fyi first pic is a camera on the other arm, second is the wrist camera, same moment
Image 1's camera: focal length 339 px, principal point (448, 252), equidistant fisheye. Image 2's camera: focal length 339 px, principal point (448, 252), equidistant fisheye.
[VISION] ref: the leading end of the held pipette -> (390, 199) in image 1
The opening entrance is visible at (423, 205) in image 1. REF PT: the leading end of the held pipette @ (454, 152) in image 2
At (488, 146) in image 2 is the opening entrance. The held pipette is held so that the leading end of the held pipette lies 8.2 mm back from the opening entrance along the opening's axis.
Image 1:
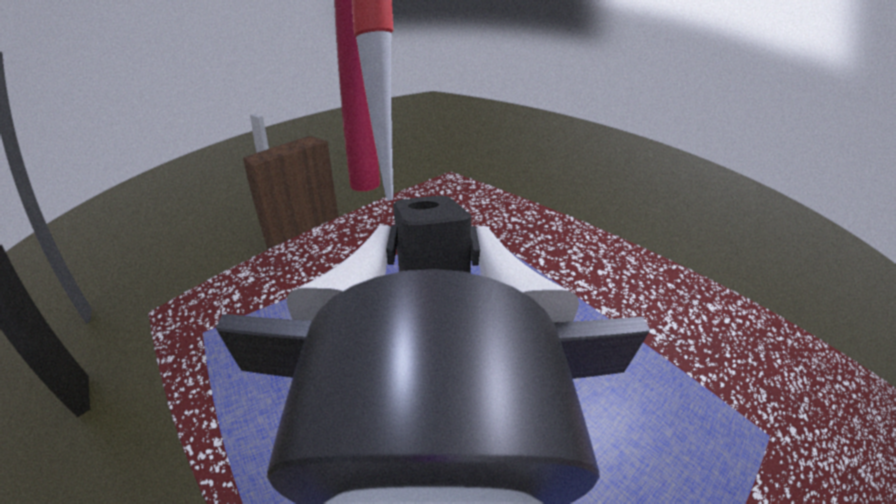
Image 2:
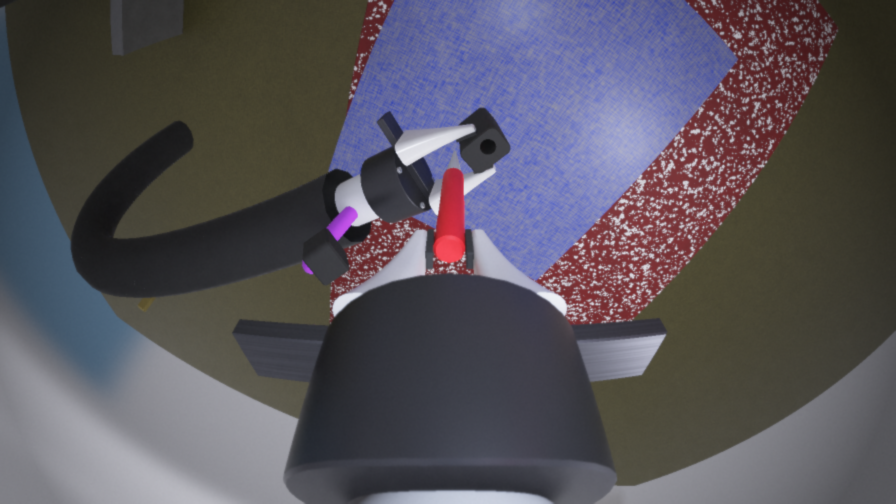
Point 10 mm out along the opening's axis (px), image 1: (422, 178)
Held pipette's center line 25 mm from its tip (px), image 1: (380, 117)
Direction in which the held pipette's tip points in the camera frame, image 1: [0.07, 0.91, 0.41]
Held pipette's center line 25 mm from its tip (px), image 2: (454, 163)
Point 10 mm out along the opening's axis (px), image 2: (489, 151)
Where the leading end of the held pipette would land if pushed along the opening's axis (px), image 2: (454, 148)
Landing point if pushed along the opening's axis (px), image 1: (392, 224)
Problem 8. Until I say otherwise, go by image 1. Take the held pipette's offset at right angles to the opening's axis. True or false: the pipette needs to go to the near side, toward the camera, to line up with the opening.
False
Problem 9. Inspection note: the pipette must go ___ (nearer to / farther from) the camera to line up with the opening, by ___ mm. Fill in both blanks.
Farther from, 21 mm
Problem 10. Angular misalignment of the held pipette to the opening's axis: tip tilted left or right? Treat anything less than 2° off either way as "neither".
Right
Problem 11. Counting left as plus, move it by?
-11 mm
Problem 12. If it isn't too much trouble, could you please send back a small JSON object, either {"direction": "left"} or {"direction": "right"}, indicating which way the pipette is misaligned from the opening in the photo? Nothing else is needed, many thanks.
{"direction": "left"}
